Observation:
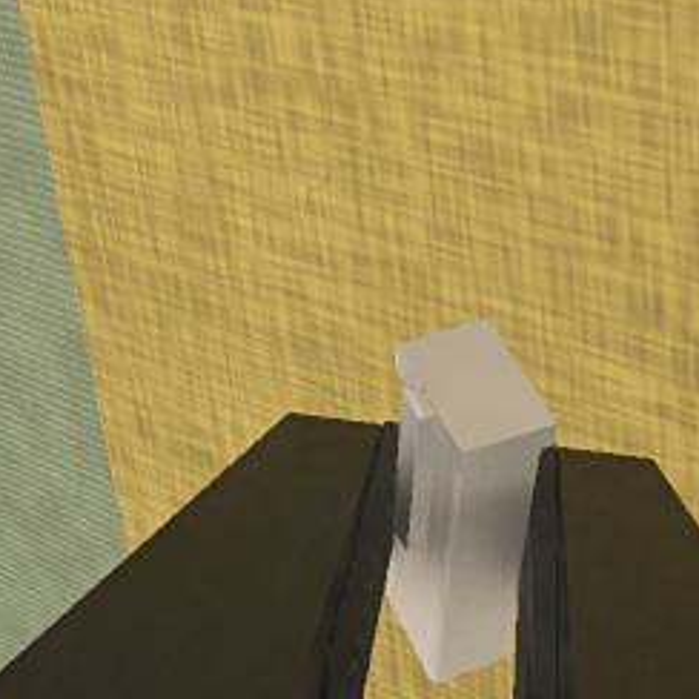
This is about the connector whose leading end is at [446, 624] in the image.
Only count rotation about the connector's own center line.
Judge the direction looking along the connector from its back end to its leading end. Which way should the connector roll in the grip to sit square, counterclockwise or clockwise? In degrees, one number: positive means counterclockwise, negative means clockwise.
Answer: -30.8
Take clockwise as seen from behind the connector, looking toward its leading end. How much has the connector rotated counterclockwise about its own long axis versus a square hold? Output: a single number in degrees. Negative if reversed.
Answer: 30.8
